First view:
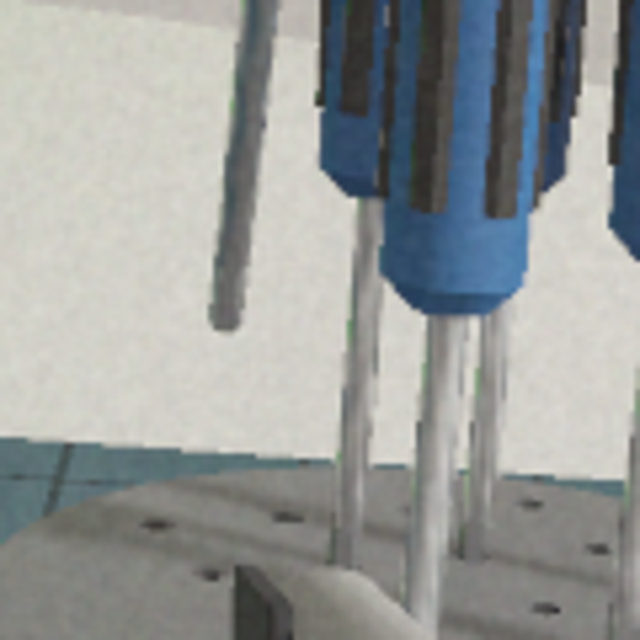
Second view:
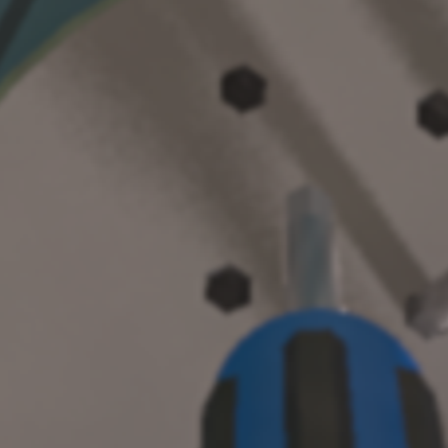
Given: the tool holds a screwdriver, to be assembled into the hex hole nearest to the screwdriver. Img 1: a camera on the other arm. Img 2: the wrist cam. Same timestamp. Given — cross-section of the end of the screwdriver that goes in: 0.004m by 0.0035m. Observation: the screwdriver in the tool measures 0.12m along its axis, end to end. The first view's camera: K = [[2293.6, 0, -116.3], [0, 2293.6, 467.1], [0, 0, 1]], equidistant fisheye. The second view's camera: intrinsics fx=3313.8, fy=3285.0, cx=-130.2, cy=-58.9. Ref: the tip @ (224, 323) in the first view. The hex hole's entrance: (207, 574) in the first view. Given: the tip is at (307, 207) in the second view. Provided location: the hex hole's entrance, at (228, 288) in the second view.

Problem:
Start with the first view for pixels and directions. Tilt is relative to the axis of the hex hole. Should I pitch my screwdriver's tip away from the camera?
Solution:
No.
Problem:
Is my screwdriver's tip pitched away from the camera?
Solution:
Yes.
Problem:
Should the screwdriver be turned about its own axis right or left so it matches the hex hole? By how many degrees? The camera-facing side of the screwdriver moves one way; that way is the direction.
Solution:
left, 4°
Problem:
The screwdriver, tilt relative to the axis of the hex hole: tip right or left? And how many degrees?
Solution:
left, 2°
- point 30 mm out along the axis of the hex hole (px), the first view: (224, 328)
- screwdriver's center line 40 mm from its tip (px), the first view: (255, 44)
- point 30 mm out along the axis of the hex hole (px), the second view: (306, 209)
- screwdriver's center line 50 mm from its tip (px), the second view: (318, 397)
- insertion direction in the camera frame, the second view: [-0.10, 0.31, 0.95]
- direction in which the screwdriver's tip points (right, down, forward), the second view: [0.11, -0.16, 0.98]
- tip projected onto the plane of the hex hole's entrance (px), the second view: (228, 288)
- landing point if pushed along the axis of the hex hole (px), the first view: (207, 574)
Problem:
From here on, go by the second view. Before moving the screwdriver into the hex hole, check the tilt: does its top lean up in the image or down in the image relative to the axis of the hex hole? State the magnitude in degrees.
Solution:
down, 27°
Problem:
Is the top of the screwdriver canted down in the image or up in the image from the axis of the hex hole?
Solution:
down
